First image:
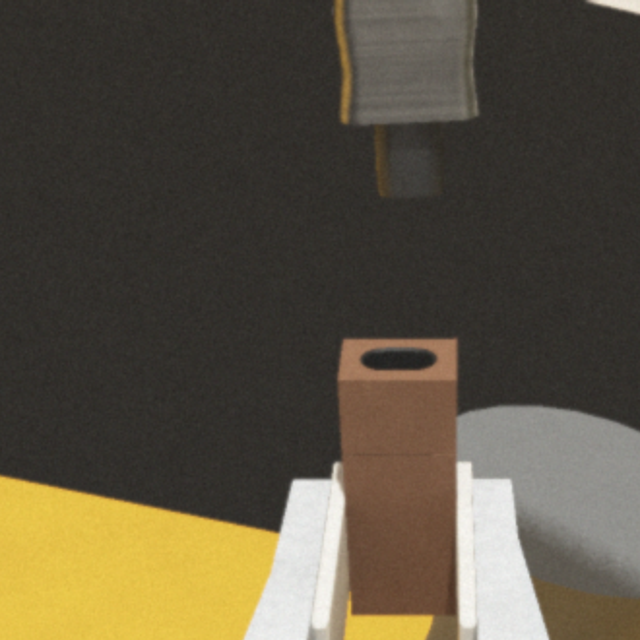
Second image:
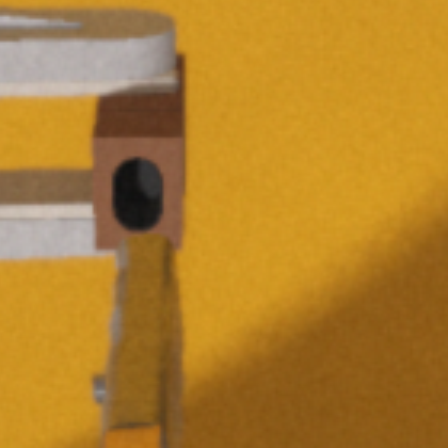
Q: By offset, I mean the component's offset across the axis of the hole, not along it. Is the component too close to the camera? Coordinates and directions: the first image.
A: No.
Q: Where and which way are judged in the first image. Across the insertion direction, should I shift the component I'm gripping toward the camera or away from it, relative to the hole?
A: I should shift it toward the camera.
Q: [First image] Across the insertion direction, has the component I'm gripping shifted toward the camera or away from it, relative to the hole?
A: It has shifted away from the camera.
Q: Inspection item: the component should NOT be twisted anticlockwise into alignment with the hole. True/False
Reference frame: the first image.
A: True
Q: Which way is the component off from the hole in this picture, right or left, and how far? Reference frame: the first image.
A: Right, 1.3 mm
